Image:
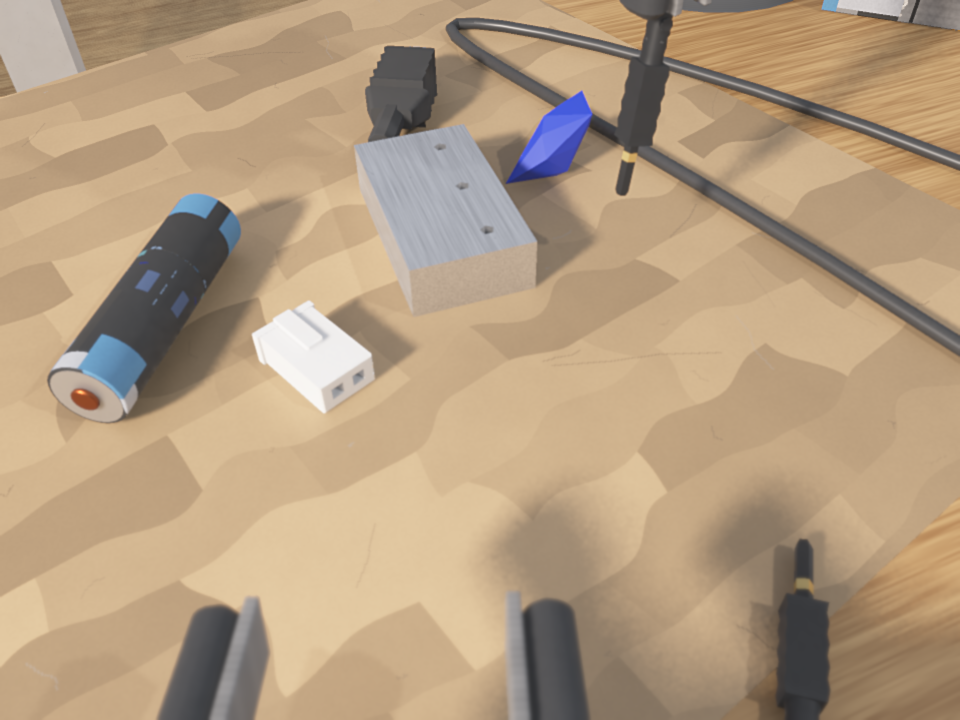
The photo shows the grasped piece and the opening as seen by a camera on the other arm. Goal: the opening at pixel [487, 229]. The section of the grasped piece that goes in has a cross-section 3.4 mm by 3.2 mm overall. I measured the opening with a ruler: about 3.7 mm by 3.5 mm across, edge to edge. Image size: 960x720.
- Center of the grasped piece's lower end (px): (621, 194)
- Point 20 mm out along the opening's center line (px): (486, 162)
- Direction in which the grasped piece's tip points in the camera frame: [-0.11, 0.80, 0.59]
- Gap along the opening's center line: 7.8 mm
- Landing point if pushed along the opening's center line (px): (618, 219)

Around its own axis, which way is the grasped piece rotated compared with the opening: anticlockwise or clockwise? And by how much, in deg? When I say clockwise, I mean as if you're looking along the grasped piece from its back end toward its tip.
Hard to tell from this view: probably between 15 degrees clockwise and 13 degrees anticlockwise. I'd look again from closer, or from another side.

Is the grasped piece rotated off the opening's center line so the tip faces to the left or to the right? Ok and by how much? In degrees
Left, 6 degrees

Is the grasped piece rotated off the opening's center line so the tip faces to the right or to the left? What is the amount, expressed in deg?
Left, 6 degrees

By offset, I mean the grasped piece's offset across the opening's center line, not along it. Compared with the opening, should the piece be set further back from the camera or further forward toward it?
Further forward

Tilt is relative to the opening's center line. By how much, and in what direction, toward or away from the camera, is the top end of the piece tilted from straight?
11° away from the camera

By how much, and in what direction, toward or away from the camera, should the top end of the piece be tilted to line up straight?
11° toward the camera
